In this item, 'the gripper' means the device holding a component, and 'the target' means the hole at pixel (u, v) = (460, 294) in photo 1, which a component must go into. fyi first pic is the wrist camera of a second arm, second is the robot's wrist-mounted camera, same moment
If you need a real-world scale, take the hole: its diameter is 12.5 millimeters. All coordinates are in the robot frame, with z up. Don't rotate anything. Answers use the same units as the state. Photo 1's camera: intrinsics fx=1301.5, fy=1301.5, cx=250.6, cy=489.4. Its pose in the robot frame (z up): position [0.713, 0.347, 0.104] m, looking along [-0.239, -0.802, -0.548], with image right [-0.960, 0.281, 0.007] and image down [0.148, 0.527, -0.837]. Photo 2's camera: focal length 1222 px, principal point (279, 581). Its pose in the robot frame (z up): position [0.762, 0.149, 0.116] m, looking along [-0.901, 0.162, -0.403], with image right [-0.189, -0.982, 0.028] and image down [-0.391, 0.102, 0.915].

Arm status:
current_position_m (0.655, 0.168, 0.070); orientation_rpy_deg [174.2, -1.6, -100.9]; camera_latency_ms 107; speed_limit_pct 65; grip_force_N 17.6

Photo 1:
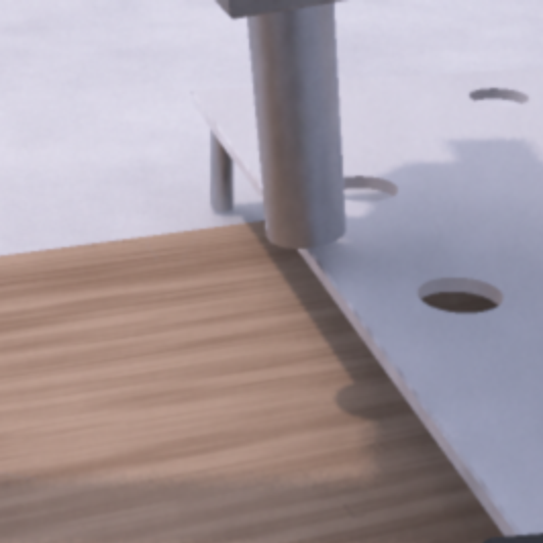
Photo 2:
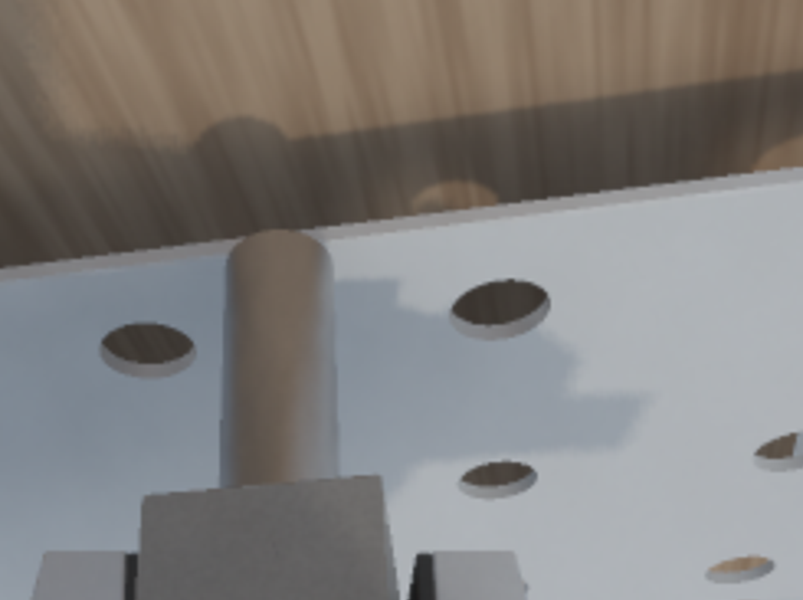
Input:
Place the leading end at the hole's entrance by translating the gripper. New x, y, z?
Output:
(0.638, 0.189, 0.066)

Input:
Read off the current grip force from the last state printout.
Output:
17.6 N

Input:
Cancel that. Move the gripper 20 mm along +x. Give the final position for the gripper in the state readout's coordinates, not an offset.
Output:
(0.675, 0.168, 0.070)
